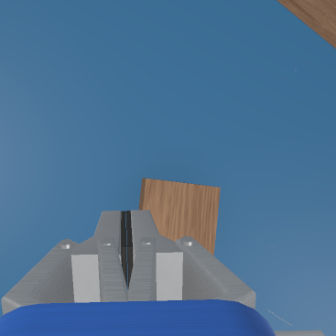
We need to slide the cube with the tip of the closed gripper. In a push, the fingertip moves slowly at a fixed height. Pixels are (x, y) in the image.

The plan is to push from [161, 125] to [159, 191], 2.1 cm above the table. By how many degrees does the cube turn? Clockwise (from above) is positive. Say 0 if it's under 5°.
-8
